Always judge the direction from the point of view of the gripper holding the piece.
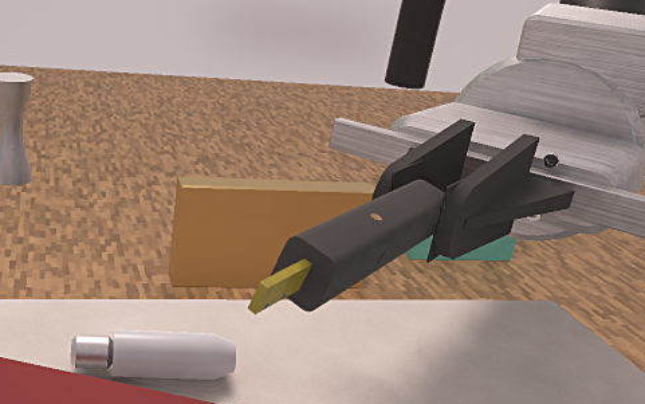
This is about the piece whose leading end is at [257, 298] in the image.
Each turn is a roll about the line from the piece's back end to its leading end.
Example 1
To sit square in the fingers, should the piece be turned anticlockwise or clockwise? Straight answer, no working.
clockwise
